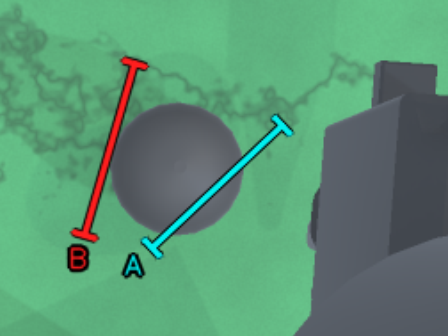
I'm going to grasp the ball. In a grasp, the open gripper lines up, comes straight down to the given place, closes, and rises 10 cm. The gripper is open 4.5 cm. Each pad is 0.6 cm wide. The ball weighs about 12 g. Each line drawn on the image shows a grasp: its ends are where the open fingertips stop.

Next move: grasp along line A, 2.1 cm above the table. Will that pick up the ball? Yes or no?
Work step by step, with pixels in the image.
Open fingertips: (152, 247) and (282, 125)
Way in: clear.
The fingers overlap it by 1.1 cm from their tips.
They meet a corner or a slope.
That's too steep for friction to hold.
Answer: No
